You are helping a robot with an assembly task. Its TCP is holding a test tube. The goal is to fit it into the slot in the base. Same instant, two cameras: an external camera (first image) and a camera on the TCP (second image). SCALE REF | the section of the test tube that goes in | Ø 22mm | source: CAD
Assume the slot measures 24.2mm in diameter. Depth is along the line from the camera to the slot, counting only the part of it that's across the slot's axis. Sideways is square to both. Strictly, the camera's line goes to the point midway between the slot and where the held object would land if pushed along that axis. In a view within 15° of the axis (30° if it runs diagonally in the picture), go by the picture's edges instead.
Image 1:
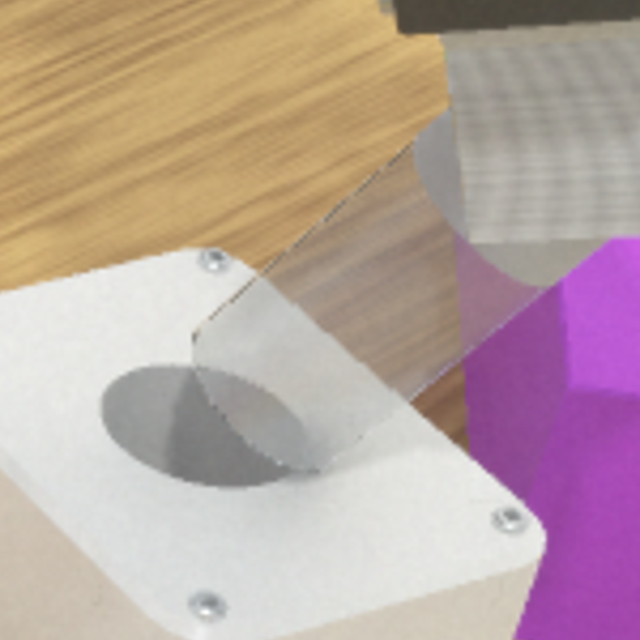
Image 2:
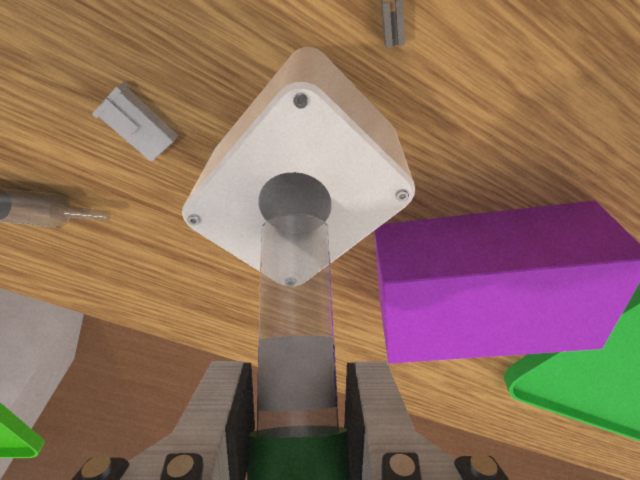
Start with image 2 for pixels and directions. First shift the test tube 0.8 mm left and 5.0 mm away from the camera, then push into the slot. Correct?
Not yet. That move goes the wrong way. Swing the test tube's tail end 7 degrees left and 29 degrees towards the camera, pivoting on its leading end. Move the test tube 0.8 mm left and 5.0 mm towards the camera. Then guide it straight in.
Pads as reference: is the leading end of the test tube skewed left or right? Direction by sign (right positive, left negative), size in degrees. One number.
-2
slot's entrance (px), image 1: (203,424)
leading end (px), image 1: (257,400)
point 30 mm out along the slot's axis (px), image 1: (263,210)
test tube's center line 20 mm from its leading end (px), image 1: (382,295)
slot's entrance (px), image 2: (295,204)
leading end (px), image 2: (294,226)
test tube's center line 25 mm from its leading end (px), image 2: (296,302)
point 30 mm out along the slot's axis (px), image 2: (286,267)
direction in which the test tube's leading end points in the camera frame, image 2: [-0.04, -0.93, 0.35]
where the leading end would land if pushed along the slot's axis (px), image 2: (296,217)
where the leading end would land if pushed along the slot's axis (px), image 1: (247,436)
